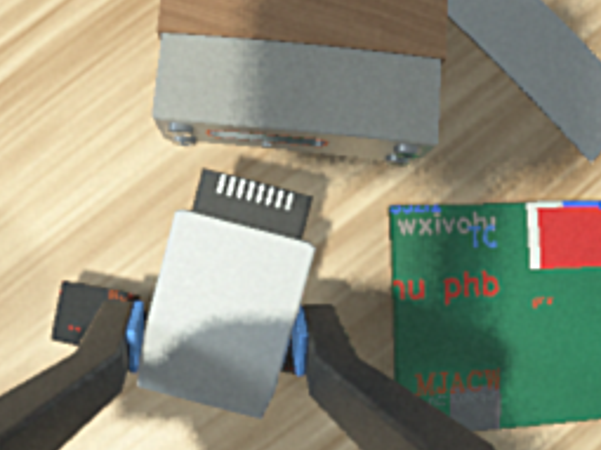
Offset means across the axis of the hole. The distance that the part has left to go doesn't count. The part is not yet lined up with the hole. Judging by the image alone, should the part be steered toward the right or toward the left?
Toward the right
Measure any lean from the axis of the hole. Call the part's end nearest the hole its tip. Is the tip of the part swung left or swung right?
It's swung right.
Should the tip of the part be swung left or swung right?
It should be swung left.
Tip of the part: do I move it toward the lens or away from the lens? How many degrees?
Away from the lens, 9°
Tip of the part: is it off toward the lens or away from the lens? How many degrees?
Toward the lens, 9°
